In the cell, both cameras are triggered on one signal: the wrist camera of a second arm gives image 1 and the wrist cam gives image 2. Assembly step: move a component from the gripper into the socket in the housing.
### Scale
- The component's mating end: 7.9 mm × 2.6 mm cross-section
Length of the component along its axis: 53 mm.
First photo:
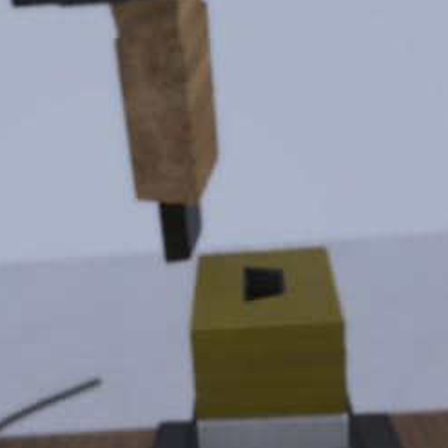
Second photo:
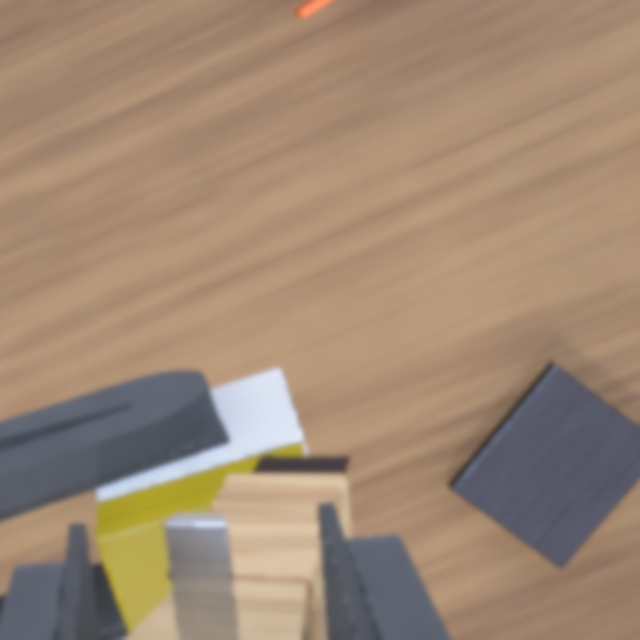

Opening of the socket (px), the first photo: [263, 282]
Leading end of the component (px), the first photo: [185, 245]
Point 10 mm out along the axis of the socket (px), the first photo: [258, 185]
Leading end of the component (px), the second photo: [307, 467]
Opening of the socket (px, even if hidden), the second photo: [225, 578]
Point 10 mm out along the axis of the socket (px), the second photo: [232, 627]
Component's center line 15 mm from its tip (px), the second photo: [275, 546]
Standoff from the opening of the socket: 1.0 mm
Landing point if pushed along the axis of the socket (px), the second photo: [306, 463]
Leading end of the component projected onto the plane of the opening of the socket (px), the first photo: [186, 254]

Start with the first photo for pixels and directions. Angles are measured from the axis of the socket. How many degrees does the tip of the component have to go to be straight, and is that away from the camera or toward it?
16°, toward the camera

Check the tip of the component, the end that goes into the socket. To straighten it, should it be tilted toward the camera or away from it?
Toward the camera

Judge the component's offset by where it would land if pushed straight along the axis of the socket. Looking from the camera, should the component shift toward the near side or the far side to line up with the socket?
Near side

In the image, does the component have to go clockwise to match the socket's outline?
No.

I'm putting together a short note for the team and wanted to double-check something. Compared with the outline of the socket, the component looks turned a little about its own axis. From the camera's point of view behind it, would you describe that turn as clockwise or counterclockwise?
Clockwise

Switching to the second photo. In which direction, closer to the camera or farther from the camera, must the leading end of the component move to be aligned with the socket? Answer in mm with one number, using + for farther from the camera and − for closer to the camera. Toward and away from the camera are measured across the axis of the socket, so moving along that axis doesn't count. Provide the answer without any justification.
9.4

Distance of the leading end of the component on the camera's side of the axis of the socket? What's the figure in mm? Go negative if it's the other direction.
9.4
